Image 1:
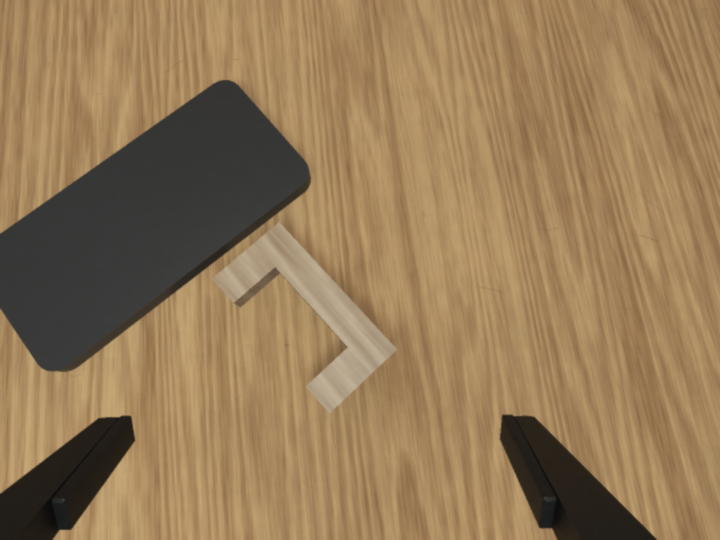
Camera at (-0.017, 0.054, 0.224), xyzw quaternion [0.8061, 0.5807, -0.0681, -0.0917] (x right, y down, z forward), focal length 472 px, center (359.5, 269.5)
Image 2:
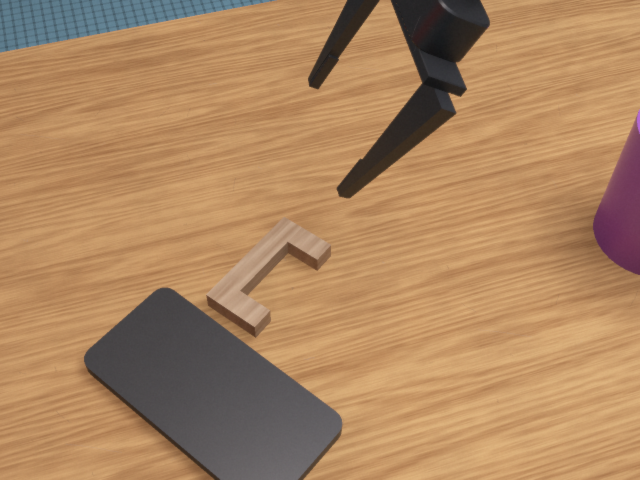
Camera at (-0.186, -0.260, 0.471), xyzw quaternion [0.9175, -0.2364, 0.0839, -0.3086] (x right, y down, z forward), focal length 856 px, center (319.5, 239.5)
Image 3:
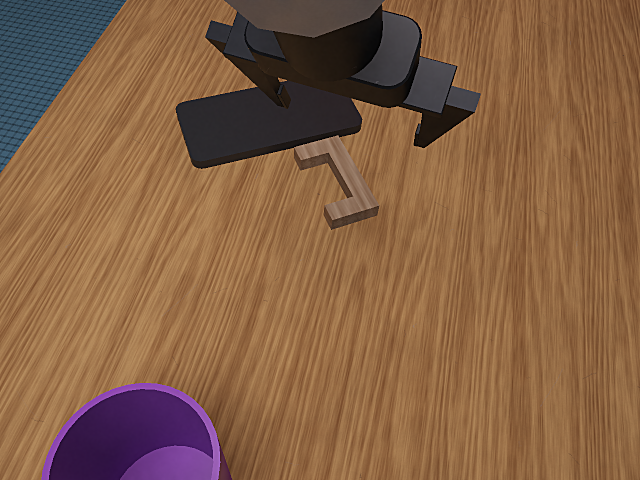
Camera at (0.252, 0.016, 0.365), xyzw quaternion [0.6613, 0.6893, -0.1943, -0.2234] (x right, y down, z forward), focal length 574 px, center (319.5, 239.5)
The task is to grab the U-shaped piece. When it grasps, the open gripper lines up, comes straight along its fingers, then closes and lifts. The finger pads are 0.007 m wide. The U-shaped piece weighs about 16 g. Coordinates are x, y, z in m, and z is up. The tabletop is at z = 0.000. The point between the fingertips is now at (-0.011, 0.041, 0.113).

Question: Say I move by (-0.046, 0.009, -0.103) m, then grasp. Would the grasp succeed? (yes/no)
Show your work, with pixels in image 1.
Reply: Open fingertips: (237, 298) and (416, 297)
Their height above the table: 0.010 m
Way in: a finger hits the U-shaped piece at (233, 302).
Answer: no
